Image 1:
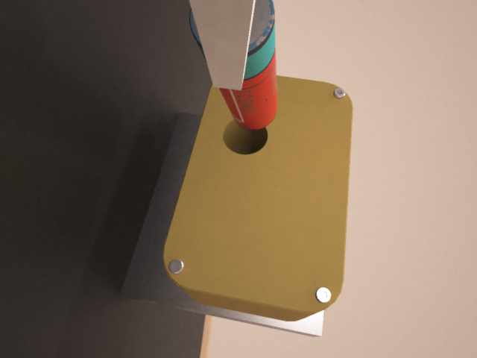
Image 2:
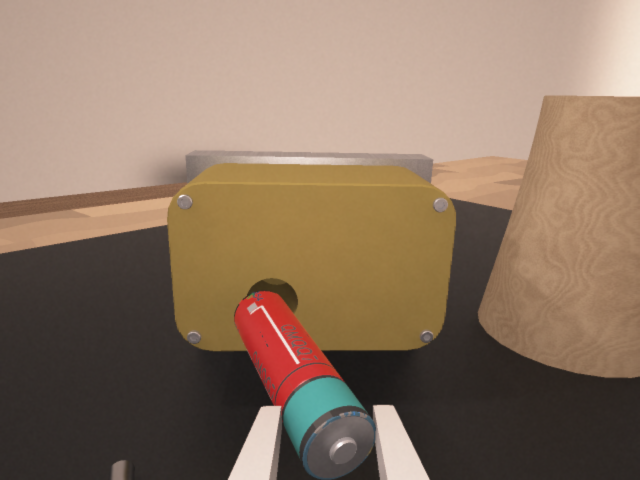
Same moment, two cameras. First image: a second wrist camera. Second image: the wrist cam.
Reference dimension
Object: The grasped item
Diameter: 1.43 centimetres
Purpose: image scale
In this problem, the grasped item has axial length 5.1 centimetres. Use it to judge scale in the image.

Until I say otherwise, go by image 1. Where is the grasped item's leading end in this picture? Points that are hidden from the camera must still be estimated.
(254, 107)

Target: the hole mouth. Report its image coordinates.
(245, 135)

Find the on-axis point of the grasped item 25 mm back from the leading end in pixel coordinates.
(246, 75)

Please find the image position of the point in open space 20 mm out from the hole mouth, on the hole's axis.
(245, 96)

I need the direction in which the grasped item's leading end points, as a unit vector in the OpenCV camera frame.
[0.12, 0.10, 0.99]

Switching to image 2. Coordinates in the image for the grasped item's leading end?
(259, 313)

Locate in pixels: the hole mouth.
(272, 302)

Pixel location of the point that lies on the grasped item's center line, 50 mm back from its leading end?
(341, 447)

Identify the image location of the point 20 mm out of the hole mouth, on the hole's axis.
(267, 336)

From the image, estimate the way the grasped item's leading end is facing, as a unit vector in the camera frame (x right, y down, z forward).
[-0.40, -0.33, 0.86]

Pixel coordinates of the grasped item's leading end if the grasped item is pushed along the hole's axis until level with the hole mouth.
(263, 295)

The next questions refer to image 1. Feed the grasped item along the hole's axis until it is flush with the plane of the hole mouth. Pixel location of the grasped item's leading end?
(253, 129)

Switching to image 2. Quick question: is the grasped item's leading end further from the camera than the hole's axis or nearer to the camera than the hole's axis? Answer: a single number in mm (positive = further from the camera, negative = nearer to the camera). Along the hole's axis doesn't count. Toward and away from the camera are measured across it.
-2

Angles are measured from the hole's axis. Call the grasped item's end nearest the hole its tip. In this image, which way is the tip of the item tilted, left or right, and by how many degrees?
Left, 21.0 degrees

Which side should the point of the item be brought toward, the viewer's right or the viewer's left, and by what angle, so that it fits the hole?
The viewer's right, 21.0°

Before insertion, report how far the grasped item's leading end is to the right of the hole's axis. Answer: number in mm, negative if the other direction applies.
-3
